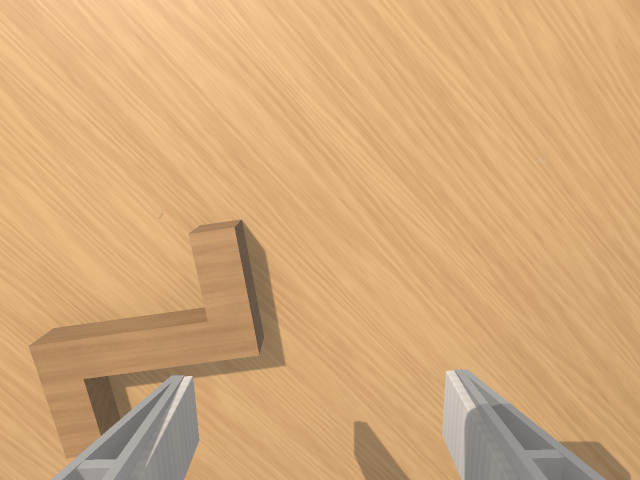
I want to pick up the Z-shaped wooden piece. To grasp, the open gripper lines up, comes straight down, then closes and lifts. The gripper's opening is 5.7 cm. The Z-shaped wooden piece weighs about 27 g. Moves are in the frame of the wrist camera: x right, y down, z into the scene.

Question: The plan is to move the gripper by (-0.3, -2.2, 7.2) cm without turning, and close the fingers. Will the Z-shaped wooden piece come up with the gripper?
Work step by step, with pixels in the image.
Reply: Open fingertips: (241, 281) and (382, 278)
Their height above the table: 0.8 cm
Way in: a finger hits the Z-shaped wooden piece at (235, 267).
Answer: No.

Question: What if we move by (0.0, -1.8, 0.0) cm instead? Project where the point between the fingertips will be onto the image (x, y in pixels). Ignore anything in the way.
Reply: (319, 328)

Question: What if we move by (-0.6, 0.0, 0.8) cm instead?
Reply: (298, 392)

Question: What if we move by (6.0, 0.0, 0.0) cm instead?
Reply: (578, 405)
